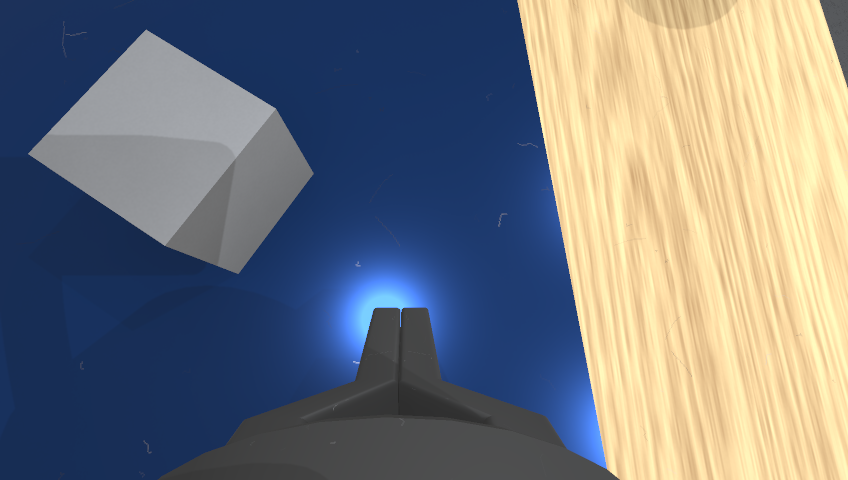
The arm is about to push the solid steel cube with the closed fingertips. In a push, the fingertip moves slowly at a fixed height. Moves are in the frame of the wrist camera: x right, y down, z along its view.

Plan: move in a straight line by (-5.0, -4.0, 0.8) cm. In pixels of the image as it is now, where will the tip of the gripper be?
(225, 191)

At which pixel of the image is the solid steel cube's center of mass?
(197, 165)

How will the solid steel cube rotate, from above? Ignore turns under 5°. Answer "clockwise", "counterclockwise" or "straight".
straight

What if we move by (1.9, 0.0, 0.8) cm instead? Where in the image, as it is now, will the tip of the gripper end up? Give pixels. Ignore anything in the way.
(470, 329)

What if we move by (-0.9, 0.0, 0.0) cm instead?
(369, 336)
